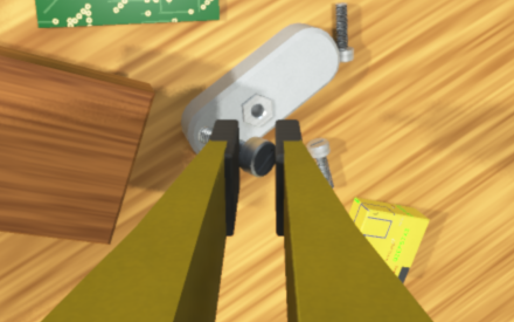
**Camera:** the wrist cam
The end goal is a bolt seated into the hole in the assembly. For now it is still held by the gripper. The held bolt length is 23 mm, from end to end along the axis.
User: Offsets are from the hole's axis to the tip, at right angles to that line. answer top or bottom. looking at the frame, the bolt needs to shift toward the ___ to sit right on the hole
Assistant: bottom
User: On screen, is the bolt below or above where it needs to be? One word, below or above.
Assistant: above
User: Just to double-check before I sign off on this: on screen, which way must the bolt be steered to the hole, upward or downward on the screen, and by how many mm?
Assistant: Downward, 10 mm
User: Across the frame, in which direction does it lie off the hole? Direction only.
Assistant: left
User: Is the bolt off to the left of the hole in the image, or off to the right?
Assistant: It's off to the left.
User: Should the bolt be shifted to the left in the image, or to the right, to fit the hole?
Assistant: It should be shifted to the right.
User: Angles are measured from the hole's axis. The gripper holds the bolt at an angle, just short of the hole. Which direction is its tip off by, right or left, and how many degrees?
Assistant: Left, 28 degrees
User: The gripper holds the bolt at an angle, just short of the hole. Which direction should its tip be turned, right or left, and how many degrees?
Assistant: Right, 28 degrees
